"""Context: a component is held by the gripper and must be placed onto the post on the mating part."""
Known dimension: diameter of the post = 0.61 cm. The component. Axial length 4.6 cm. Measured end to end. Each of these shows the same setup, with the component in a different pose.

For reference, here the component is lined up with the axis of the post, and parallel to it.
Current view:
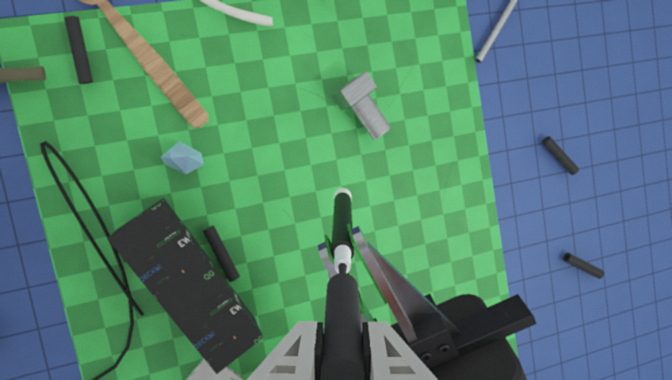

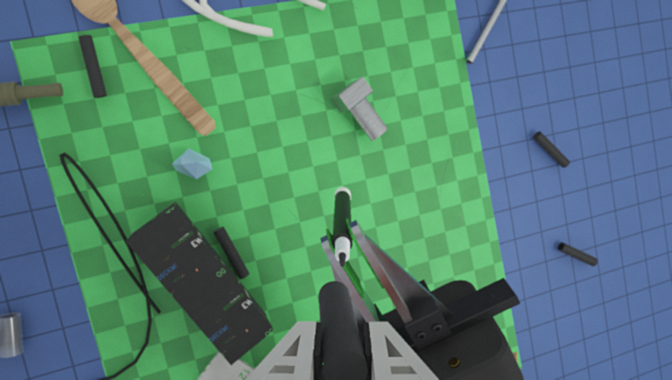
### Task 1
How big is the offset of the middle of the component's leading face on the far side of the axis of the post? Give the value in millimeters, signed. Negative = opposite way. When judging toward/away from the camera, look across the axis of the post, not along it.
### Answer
-2
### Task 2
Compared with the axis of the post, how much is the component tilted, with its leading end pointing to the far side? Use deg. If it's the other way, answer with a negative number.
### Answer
5.5

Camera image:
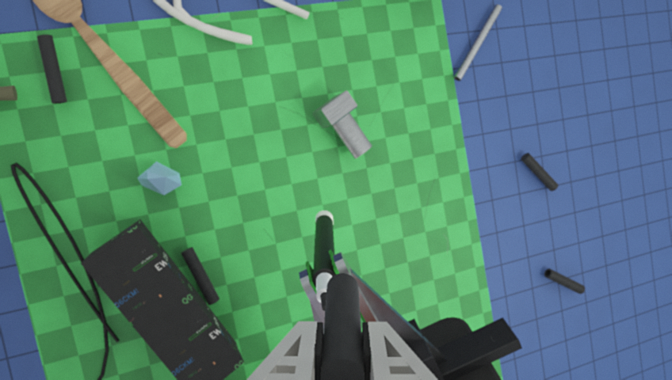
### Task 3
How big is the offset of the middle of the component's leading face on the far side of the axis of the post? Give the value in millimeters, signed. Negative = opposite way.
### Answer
-7
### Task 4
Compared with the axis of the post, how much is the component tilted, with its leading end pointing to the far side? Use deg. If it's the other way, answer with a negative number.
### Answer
-1.5

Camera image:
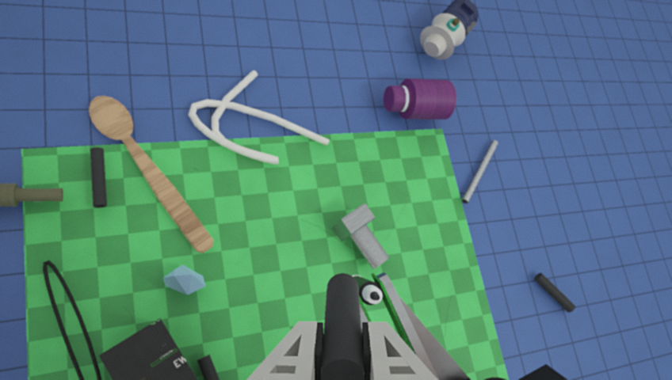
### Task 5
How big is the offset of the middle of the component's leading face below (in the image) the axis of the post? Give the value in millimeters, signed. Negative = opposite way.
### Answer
-4
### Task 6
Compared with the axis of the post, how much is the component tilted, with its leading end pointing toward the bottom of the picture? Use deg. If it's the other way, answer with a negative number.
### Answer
-22.4

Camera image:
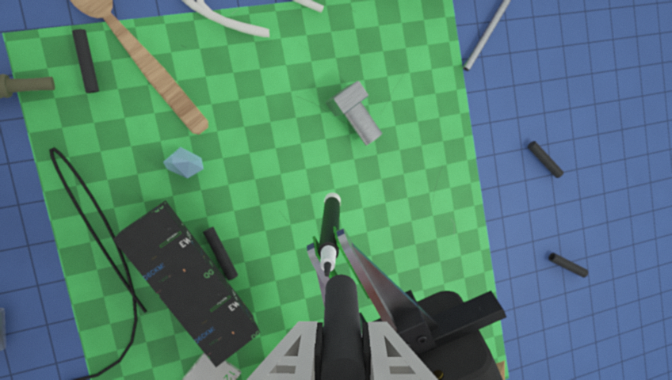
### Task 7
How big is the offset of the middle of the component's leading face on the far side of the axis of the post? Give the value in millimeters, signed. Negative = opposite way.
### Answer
-7
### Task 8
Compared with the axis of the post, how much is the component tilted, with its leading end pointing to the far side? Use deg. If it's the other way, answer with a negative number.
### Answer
0.9
